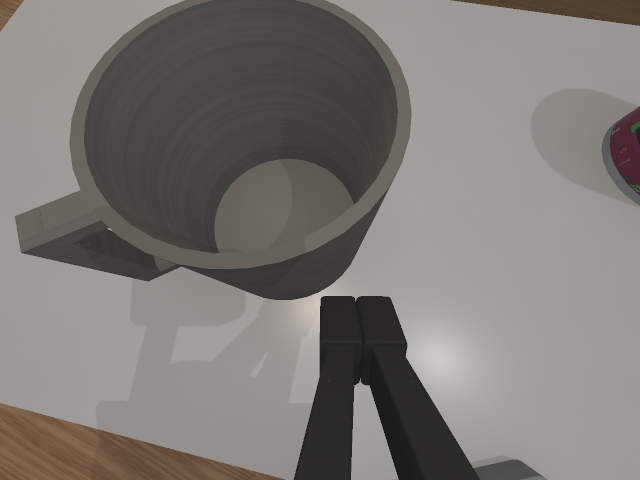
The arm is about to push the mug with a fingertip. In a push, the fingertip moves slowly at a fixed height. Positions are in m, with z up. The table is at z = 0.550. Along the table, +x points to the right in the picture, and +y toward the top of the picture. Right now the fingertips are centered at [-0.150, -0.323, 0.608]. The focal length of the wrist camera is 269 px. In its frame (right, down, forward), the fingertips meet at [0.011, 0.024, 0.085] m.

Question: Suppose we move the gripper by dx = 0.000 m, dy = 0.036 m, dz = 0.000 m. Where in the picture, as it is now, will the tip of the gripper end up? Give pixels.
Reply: [350, 209]

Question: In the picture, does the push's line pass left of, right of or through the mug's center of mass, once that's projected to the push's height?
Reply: Right of it

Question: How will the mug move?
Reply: It slides, and turns counterclockwise by about 20° (seen from above).
